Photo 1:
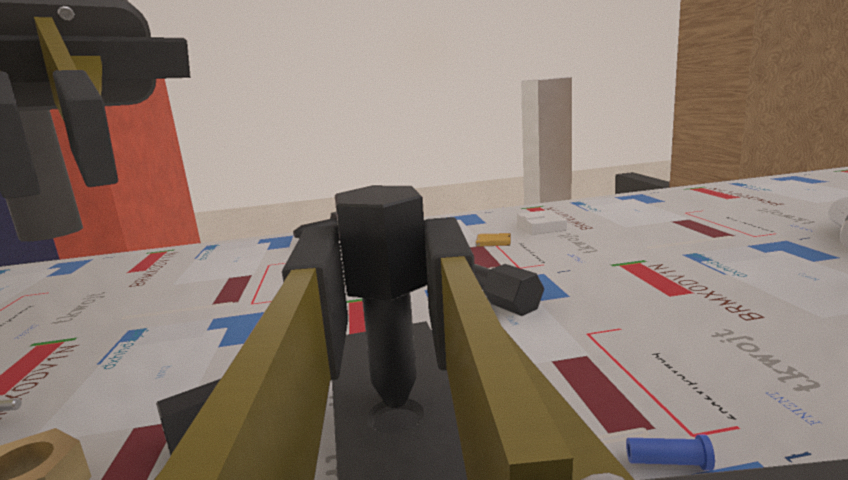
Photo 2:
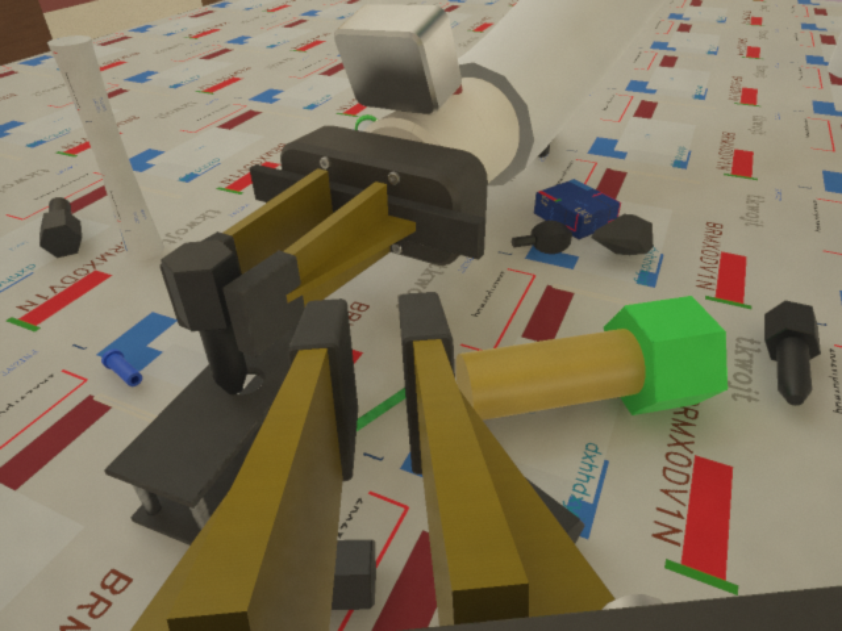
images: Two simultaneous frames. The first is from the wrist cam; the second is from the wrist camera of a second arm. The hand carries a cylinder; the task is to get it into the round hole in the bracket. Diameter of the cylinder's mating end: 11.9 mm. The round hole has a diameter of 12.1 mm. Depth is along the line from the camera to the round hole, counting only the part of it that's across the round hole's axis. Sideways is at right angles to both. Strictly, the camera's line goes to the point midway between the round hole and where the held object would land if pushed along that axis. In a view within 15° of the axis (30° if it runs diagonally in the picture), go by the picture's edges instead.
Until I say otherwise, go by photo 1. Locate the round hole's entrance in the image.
(395,414)
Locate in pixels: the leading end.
(395,401)
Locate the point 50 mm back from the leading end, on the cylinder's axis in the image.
(379,217)
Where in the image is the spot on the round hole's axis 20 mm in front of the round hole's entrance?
(387,343)
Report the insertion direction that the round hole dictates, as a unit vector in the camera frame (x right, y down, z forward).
[0.08, 0.95, 0.29]
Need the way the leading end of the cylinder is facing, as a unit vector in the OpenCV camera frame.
[0.06, 0.95, 0.32]
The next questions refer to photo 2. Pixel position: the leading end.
(234,389)
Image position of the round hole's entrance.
(245,380)
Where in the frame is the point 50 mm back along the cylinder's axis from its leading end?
(201,270)
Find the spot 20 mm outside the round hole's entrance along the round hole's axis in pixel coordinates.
(234,339)
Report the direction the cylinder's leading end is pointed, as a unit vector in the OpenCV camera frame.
[0.02, 0.81, 0.59]
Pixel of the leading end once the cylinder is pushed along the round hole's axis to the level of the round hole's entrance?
(234,389)
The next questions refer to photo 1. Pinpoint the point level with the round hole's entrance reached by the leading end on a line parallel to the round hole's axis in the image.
(395,401)
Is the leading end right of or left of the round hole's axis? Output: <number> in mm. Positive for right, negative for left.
0.5
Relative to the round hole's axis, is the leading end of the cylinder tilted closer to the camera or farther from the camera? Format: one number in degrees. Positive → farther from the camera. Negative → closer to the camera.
2
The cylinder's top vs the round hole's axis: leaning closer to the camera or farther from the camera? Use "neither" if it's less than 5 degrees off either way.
neither
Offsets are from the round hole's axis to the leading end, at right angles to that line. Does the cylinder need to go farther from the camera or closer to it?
Closer to the camera, by 5.4 mm.
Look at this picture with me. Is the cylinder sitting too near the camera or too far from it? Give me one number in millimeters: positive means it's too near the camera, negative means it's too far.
-5.4 mm
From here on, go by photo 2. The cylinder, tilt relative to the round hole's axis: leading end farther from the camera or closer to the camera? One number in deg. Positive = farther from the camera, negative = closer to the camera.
-2
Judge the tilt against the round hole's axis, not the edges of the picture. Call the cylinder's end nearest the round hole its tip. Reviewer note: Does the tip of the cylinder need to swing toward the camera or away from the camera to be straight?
The tip needs to swing 2° away from the camera.
